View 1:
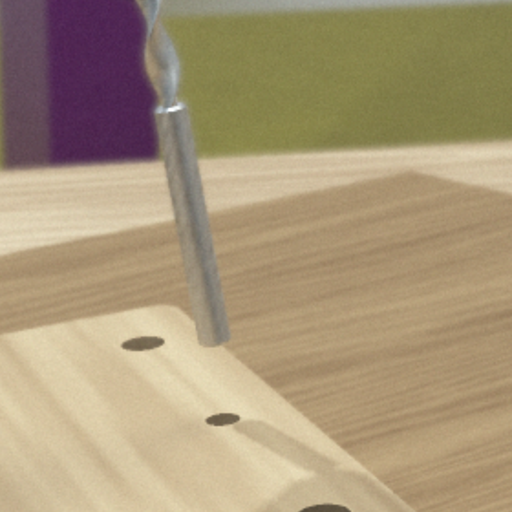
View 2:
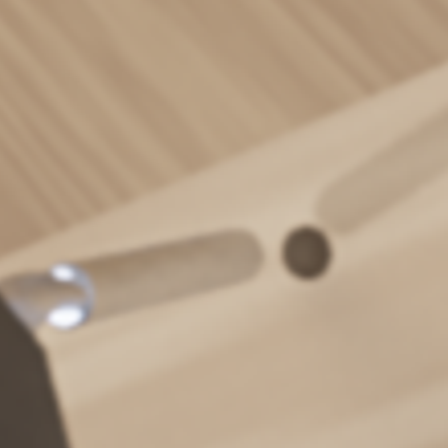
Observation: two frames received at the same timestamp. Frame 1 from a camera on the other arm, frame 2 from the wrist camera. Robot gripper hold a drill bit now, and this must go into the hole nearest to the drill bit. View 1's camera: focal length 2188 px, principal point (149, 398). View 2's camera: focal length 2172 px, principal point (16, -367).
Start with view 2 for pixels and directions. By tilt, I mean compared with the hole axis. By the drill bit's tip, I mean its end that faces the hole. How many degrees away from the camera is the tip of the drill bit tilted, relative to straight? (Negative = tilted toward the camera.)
-4°

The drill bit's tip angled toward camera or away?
toward

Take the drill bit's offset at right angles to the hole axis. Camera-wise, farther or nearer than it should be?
Farther

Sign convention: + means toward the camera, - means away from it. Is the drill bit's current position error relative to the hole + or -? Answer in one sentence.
The error is -.

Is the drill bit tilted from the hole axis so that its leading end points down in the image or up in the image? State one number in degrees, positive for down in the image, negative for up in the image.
-6

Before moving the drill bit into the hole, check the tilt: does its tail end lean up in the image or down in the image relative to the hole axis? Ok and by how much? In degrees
Down, 6°
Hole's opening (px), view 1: (222, 419)
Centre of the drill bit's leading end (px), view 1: (215, 343)
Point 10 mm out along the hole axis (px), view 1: (214, 332)
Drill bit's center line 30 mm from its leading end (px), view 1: (163, 70)
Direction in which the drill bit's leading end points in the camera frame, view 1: [0.19, 0.95, 0.27]
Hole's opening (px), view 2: (306, 252)
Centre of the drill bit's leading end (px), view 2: (241, 254)
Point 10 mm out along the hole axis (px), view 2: (260, 251)
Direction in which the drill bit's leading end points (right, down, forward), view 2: [0.47, 0.16, 0.87]
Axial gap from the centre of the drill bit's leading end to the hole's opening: 8.1 mm
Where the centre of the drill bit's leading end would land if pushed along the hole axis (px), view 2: (278, 255)
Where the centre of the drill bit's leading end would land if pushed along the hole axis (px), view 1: (222, 413)
